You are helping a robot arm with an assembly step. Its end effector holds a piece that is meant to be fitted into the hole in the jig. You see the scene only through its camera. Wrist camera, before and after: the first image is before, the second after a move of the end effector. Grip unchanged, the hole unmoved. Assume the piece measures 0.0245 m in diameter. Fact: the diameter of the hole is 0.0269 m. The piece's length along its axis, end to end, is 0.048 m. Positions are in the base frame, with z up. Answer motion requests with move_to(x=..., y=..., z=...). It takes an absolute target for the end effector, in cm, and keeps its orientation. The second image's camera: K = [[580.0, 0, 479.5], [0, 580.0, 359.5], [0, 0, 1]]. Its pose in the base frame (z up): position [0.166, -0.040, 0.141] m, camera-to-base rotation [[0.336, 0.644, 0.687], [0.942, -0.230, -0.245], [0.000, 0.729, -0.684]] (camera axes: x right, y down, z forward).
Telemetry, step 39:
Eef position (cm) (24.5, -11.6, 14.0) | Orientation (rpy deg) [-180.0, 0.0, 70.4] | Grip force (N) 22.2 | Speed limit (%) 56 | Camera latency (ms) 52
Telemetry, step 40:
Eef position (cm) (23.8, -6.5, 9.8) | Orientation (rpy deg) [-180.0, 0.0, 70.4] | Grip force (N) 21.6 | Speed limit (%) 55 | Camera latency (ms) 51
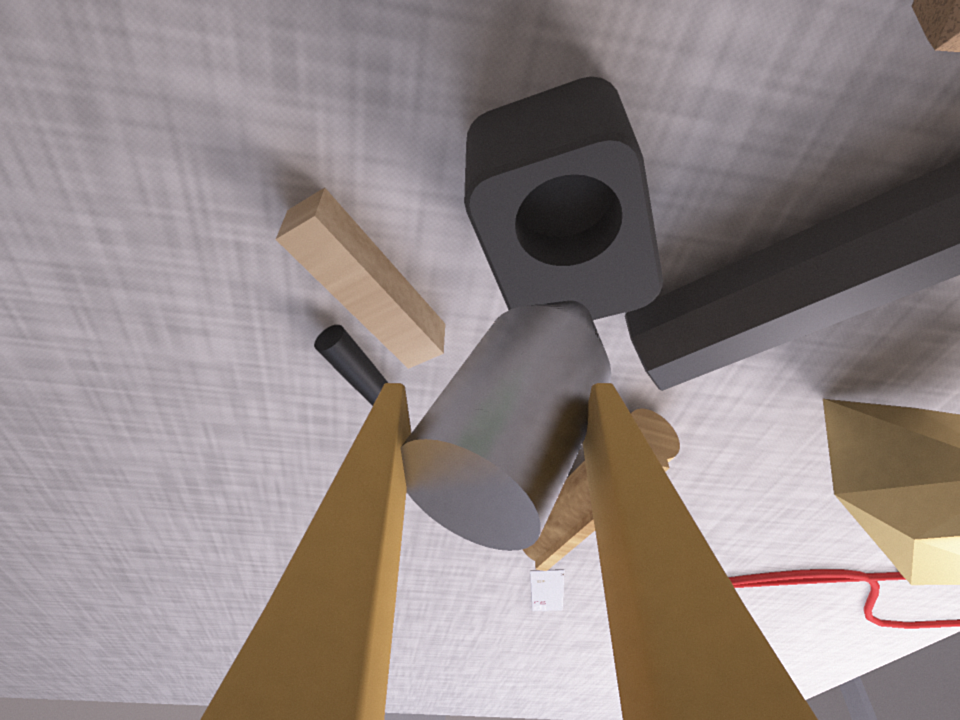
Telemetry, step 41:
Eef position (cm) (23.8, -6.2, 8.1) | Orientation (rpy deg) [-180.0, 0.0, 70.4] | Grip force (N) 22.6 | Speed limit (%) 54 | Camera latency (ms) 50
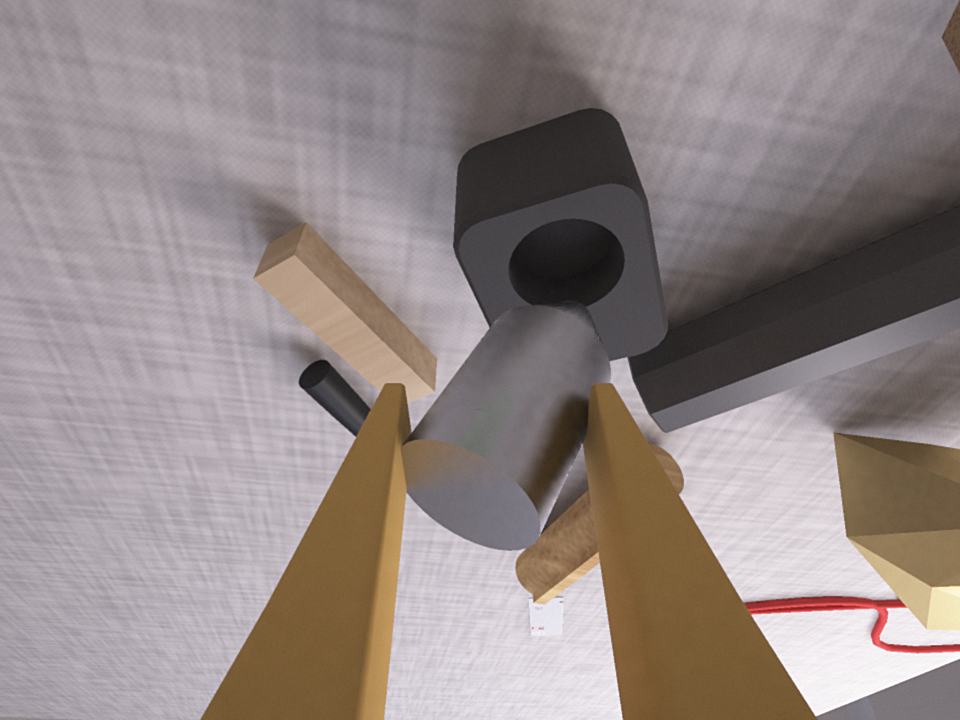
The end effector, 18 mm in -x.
move_to(x=22.0, y=-6.2, z=8.1)
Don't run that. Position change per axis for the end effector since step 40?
(0.0, 0.3, -1.7)
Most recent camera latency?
50 ms
